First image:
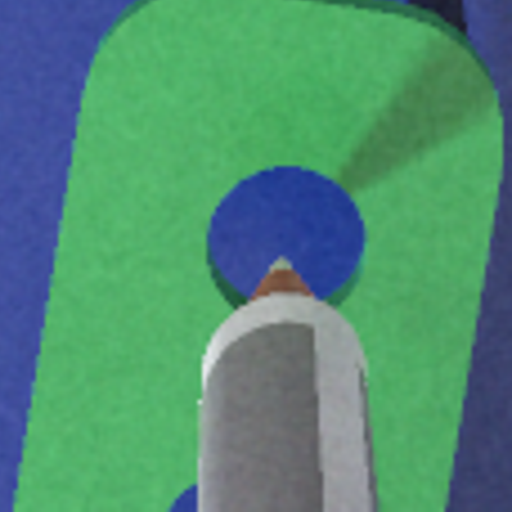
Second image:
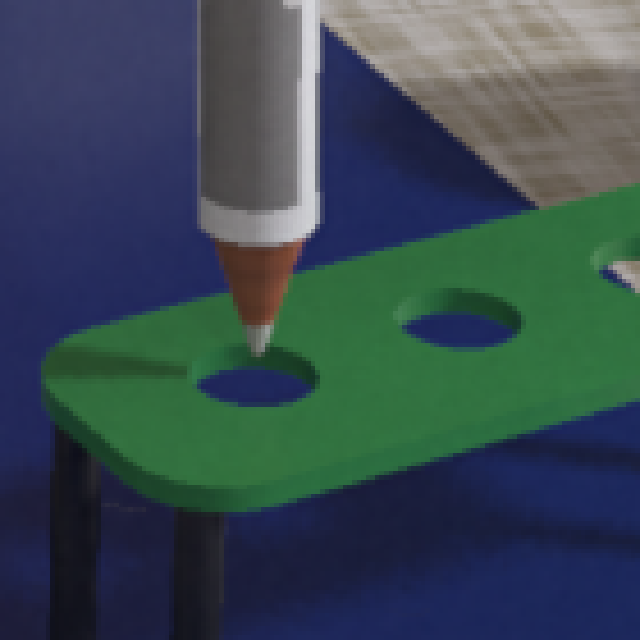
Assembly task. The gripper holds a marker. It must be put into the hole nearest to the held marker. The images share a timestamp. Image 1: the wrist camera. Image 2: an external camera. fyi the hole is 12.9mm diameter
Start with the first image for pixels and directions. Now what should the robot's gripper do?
Tilt the marker's back end 3° left, pivoting on its leading end. Then push it straight in.
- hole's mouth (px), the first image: (286, 246)
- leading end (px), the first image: (281, 266)
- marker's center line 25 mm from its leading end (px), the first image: (287, 472)
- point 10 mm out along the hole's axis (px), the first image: (283, 317)
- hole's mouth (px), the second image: (254, 375)
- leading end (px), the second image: (257, 350)
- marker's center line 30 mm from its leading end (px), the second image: (258, 72)
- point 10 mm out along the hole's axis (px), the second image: (257, 285)
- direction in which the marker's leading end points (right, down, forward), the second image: [0.03, 0.95, 0.32]
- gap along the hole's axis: 2.9 mm
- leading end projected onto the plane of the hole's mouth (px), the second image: (256, 377)
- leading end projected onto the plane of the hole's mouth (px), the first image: (282, 245)

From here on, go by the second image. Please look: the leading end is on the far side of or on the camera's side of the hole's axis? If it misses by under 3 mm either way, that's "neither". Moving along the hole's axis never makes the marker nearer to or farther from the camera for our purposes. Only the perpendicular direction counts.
neither

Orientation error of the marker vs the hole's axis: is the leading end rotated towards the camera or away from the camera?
towards

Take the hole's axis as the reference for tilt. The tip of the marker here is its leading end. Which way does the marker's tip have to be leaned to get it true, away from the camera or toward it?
Away
